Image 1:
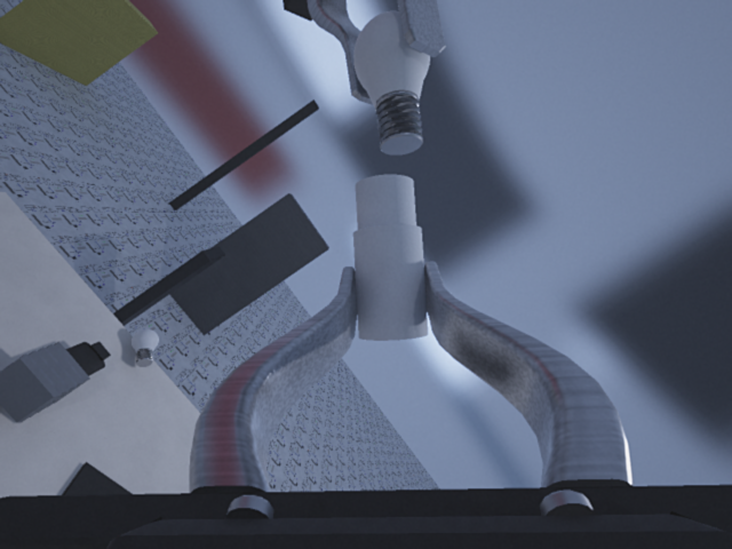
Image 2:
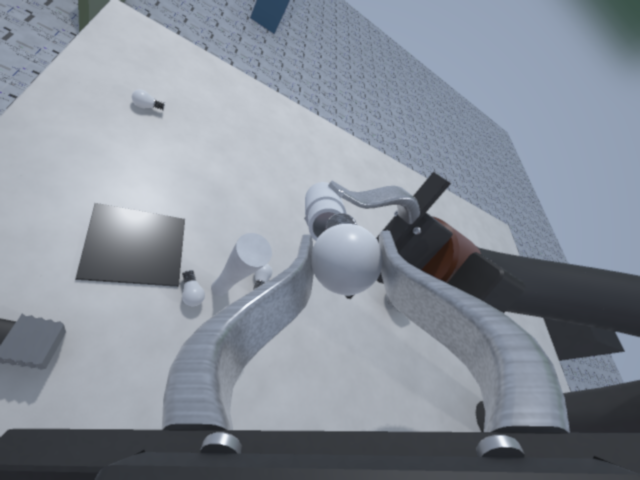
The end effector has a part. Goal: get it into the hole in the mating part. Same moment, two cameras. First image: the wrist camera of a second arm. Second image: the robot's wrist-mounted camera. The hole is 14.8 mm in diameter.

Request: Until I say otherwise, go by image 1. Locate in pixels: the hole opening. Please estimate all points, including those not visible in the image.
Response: (384,184)

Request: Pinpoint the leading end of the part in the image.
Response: (401,146)

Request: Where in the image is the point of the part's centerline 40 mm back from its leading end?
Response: (388,28)

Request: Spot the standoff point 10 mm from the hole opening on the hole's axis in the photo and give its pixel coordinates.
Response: (382,153)

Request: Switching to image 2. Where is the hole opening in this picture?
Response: (328,227)

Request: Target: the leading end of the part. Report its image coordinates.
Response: (341,227)

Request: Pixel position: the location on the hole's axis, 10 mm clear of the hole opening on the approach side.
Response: (329,235)

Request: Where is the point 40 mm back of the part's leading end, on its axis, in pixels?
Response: (349,275)

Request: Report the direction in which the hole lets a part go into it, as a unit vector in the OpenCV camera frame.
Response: [-0.05, -0.40, 0.92]

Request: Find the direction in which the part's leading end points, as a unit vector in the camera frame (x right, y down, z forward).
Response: [0.00, -0.41, 0.91]

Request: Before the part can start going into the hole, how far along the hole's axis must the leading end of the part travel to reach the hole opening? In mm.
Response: 11.3 mm

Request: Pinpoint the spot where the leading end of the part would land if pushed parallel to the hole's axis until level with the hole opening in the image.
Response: (338,218)

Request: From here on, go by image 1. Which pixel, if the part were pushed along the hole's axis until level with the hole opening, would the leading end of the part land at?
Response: (403,181)

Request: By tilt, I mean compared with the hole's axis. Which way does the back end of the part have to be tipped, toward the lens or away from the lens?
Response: Toward the lens

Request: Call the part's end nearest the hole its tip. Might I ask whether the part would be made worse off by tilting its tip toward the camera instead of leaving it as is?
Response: Yes

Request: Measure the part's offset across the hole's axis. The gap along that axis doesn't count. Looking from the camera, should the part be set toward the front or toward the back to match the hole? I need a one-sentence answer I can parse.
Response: It should be set toward the back.

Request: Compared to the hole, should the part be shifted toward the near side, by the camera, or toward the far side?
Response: Toward the far side, 1.4 mm.

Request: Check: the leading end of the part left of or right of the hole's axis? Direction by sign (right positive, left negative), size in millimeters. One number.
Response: 6.2

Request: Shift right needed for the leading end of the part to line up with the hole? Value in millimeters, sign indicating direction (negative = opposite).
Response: -6.2

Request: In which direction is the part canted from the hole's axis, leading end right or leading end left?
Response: Right
